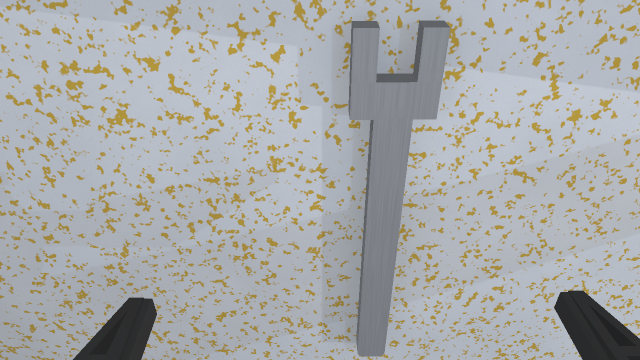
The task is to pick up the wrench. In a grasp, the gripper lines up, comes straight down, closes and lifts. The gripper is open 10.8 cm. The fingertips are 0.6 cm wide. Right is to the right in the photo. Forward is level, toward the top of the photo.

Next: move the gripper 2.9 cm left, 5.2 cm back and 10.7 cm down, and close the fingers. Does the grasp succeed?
No
